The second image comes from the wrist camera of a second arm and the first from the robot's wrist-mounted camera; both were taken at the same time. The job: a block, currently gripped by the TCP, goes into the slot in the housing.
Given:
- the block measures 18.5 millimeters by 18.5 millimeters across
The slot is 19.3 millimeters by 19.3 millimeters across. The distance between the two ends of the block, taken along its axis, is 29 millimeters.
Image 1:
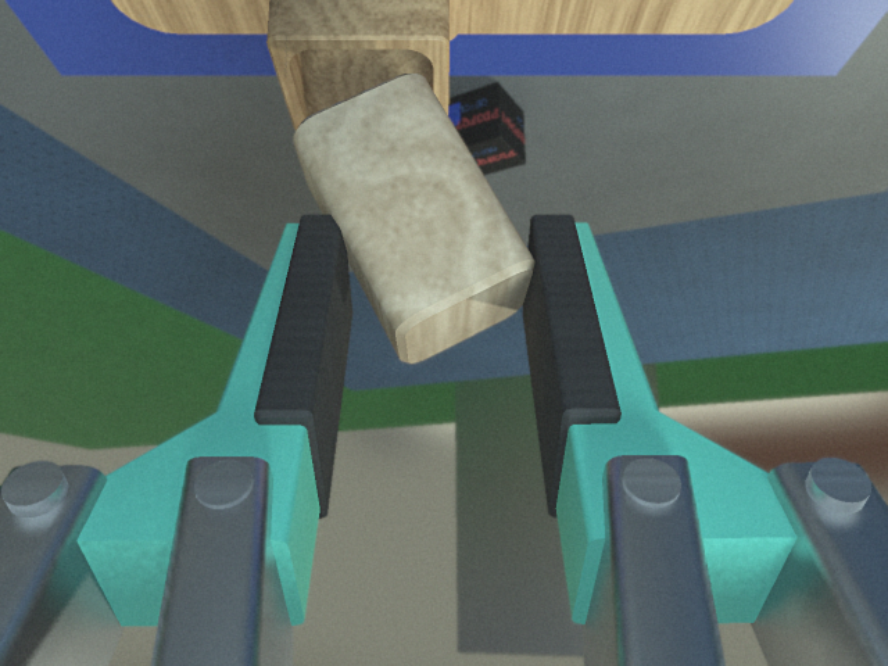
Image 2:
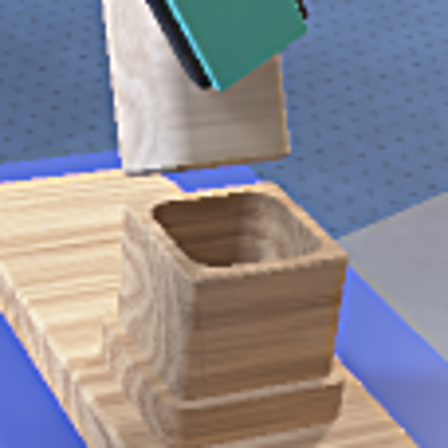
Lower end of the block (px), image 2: (205, 168)
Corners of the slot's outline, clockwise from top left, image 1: (283, 49), (433, 48), (433, 129), (307, 129)
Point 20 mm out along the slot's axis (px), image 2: (249, 90)
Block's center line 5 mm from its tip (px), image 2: (201, 130)
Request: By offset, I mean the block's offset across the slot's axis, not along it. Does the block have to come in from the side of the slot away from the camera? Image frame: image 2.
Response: No
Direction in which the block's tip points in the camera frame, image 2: [0.12, 0.99, 0.10]
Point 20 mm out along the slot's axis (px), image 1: (361, 222)
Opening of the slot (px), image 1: (365, 92)
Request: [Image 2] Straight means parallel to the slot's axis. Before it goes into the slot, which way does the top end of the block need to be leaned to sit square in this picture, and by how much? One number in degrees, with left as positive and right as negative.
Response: -12°
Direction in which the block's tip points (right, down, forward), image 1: [-0.47, -0.85, 0.25]
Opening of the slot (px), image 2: (234, 227)
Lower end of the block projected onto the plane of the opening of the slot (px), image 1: (363, 70)
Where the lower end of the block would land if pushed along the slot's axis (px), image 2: (199, 231)
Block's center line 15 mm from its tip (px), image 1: (414, 223)
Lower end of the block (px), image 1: (362, 131)
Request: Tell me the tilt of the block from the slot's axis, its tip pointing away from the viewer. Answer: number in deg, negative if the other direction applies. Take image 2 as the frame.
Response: -25
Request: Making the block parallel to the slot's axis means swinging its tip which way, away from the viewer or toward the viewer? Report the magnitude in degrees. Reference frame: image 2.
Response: 25° away
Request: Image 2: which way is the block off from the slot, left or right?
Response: left
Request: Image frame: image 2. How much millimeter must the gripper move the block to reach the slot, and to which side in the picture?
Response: 5 mm to the right
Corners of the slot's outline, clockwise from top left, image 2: (141, 204), (267, 188), (331, 251), (198, 271)
